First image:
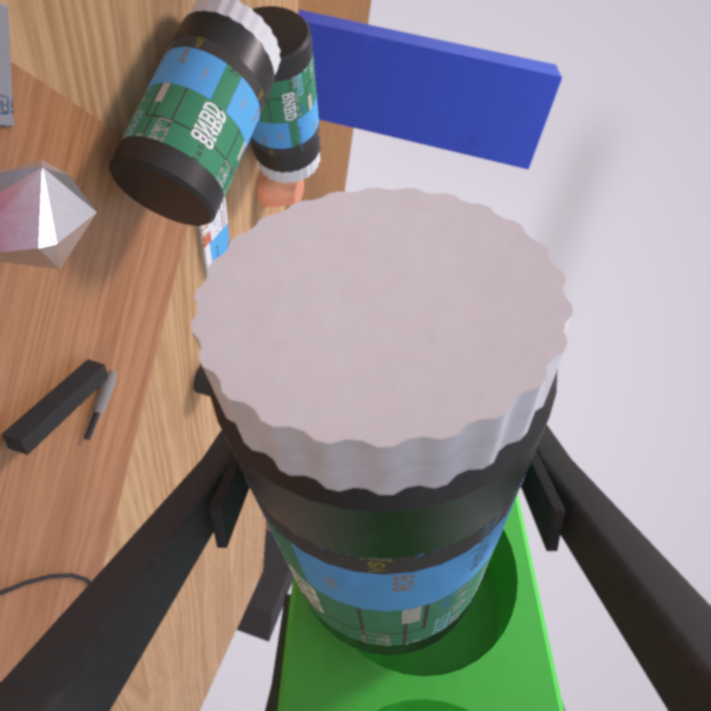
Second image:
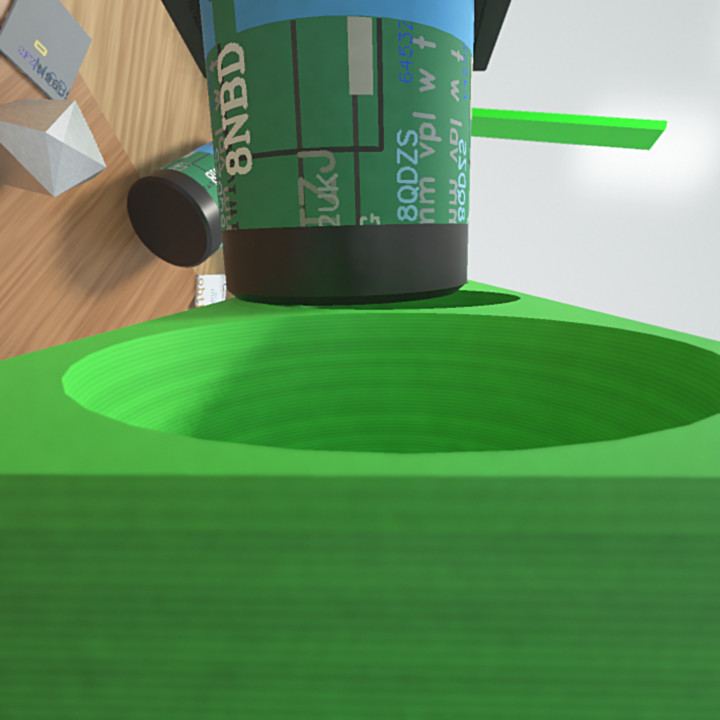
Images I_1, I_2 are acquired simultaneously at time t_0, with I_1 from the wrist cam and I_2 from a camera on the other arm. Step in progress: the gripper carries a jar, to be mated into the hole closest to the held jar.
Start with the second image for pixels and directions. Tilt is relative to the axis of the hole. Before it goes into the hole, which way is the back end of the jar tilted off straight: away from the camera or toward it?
The back end is tilted 2° toward the camera.
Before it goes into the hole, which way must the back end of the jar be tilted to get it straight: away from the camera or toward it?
The back end must be tilted 2° away from the camera.
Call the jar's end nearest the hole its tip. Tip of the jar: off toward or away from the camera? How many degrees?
Away, 2°
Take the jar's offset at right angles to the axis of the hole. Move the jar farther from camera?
No
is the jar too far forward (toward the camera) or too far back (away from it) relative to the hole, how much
too far back, 2.5 mm
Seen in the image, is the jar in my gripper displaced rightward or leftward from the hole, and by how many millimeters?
Leftward, 9.3 mm
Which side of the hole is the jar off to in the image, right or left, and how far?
Left, 9.3 mm
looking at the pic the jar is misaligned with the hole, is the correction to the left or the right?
to the right
